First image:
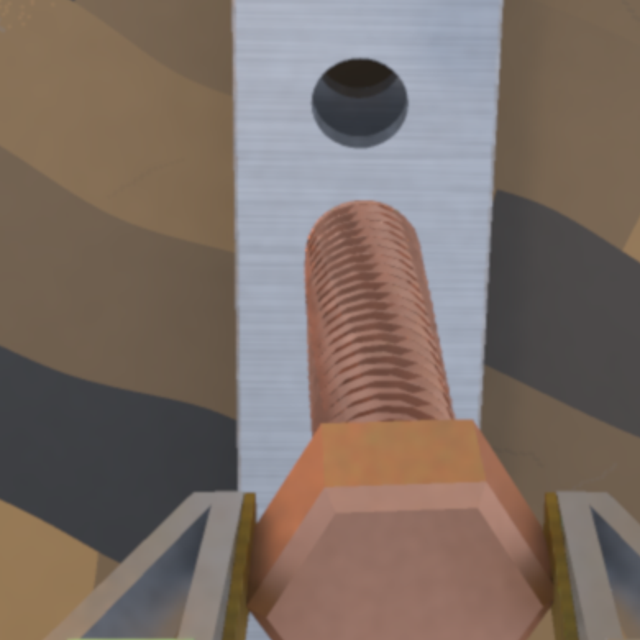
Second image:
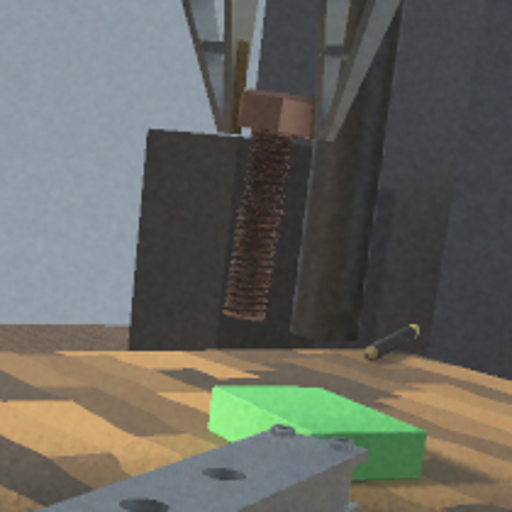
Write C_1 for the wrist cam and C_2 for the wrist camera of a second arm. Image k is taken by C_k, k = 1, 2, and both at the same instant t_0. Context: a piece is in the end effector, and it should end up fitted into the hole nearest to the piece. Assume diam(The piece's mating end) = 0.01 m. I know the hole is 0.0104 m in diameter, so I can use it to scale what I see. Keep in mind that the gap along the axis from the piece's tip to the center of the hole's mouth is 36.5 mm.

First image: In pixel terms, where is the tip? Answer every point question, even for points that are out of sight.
(361, 250)

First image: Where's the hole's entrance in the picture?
(359, 103)

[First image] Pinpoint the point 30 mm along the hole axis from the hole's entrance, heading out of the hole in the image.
(362, 225)

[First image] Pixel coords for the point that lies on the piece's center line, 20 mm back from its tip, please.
(376, 369)

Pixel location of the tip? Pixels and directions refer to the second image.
(243, 316)

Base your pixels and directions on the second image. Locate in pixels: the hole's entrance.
(224, 474)

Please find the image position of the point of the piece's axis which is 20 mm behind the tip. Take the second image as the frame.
(258, 225)

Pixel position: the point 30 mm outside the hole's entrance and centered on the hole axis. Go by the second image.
(239, 345)

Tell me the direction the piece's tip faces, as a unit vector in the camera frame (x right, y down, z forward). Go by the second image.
[-0.16, 0.95, 0.28]

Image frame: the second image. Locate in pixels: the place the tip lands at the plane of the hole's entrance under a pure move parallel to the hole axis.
(225, 473)

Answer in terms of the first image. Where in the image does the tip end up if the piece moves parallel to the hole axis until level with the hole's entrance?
(359, 97)

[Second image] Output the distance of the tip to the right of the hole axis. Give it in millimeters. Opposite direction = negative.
0

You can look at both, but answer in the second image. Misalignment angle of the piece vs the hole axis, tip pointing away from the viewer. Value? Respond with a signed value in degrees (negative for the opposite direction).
0

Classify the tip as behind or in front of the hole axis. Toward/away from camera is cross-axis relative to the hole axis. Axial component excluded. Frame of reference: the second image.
behind

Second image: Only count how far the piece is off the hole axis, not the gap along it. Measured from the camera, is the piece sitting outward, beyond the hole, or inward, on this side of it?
Outward

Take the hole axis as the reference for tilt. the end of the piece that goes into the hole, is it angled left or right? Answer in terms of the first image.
left

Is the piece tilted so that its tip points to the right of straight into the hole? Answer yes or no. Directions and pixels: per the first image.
no
